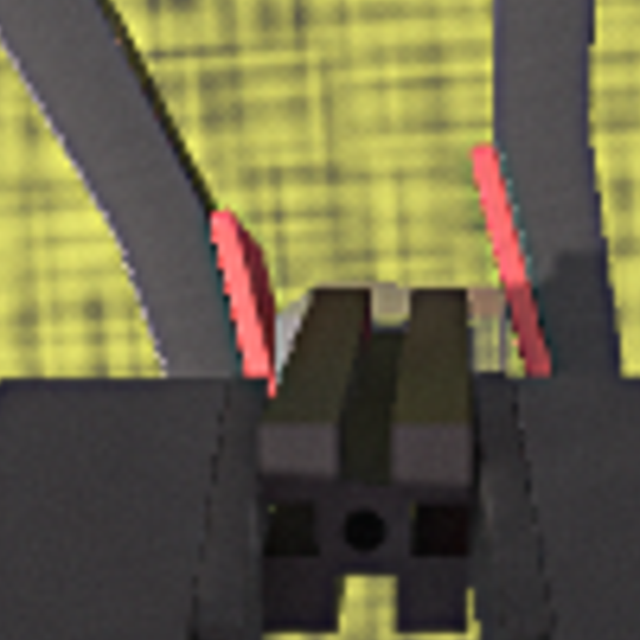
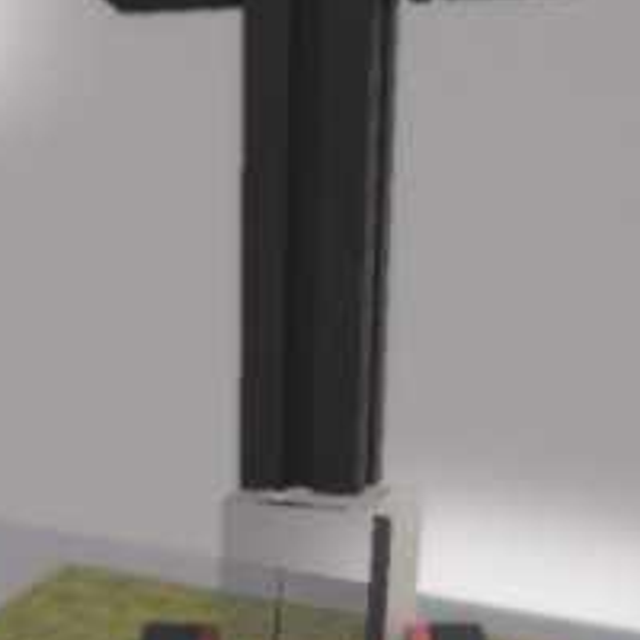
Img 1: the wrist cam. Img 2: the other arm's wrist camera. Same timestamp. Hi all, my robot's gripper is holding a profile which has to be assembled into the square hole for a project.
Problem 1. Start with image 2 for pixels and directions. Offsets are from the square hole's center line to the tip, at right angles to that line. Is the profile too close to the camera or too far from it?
Too close

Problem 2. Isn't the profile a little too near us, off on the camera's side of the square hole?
Yes

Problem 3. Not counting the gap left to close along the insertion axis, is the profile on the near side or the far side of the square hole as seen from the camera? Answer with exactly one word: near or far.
near

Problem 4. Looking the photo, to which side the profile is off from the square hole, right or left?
Left

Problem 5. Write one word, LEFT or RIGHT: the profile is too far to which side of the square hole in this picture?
LEFT

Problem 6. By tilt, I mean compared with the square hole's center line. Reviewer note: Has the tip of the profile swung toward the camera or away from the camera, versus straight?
The tip has swung 3° toward the camera.

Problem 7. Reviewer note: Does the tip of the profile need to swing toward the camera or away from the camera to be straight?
The tip needs to swing 3° away from the camera.
